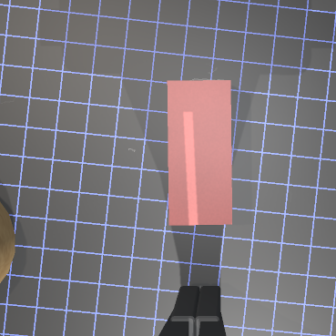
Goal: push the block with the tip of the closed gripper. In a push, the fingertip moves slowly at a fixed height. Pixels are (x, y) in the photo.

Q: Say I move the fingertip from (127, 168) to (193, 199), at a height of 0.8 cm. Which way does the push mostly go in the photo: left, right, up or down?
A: right

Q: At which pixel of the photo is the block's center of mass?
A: (201, 150)

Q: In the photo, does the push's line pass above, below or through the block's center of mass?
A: Below it

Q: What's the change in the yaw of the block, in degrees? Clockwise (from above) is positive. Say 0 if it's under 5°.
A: -32
